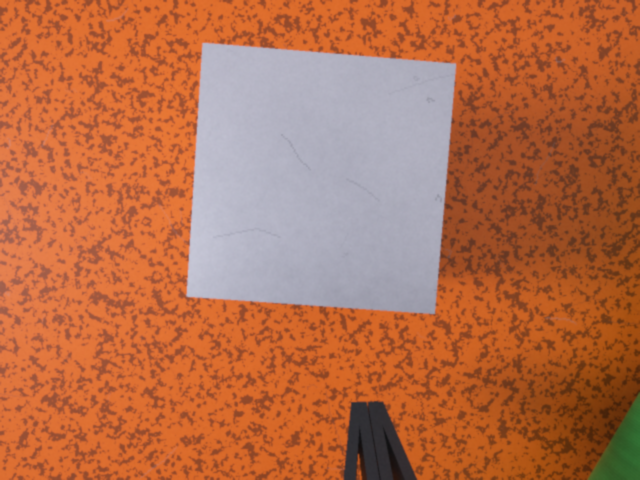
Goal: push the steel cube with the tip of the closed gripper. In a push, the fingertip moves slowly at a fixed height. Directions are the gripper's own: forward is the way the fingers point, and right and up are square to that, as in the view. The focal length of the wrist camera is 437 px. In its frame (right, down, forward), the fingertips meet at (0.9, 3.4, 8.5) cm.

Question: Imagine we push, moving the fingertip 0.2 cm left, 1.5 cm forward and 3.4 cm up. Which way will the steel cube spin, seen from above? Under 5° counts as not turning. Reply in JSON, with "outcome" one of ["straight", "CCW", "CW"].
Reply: {"outcome": "CCW"}

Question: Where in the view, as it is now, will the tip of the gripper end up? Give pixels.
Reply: (352, 225)

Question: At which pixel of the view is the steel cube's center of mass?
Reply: (318, 190)
